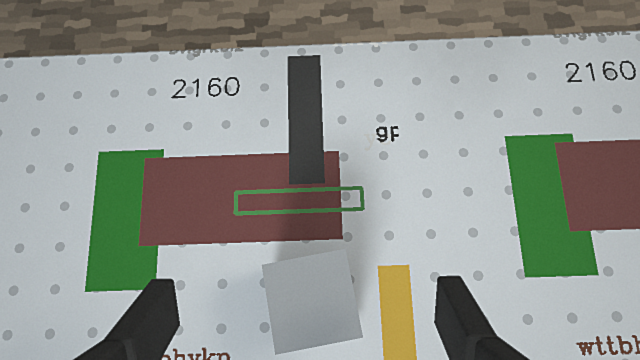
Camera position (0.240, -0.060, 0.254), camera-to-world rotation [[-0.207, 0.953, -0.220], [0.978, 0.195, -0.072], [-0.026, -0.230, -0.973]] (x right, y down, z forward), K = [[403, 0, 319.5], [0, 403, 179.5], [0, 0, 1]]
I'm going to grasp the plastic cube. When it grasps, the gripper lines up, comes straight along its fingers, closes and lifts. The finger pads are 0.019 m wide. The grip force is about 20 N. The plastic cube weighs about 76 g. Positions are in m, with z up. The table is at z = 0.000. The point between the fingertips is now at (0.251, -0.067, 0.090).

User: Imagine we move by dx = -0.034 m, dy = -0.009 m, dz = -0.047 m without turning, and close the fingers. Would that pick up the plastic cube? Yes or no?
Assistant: No
